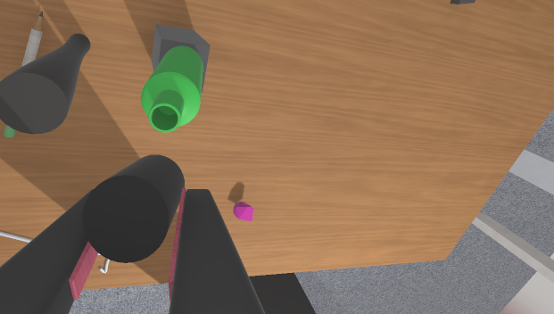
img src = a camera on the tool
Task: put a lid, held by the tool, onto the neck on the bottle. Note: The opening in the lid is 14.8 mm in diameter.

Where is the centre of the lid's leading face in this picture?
(155, 184)
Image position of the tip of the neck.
(164, 118)
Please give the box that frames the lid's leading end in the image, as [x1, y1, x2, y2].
[126, 154, 184, 213]
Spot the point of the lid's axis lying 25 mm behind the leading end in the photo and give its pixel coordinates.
(129, 214)
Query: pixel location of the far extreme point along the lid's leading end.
(144, 211)
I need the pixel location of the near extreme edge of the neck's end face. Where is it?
(168, 103)
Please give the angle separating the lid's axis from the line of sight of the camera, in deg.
19 deg
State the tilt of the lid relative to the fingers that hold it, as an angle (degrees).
21 deg
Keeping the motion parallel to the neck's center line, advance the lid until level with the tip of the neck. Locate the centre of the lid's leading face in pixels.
(173, 119)
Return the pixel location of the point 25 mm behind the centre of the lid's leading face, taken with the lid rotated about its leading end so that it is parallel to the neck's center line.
(135, 257)
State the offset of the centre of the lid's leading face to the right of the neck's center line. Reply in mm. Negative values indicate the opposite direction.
+4
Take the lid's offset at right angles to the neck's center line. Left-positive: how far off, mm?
-4 mm
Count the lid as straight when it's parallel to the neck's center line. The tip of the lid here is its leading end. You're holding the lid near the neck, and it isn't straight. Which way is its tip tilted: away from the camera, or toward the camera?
away
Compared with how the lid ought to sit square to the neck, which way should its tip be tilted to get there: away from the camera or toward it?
Toward it
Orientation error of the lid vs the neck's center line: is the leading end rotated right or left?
Right
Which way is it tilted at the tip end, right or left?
right
